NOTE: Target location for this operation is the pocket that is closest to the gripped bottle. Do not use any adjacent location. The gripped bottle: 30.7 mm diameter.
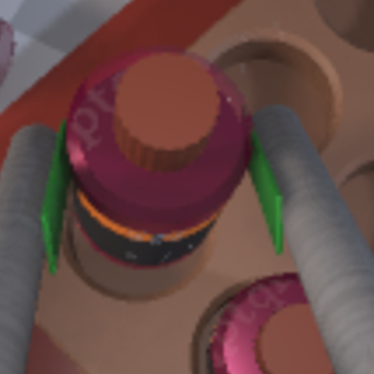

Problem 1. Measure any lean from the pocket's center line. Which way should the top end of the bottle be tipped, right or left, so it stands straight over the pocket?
It should be tipped left.

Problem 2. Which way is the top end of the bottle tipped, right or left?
It's tipped right.

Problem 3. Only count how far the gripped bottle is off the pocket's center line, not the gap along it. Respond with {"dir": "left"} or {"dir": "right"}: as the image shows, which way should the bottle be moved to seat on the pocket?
{"dir": "left"}

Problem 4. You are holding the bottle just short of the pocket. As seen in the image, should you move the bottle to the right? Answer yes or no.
No
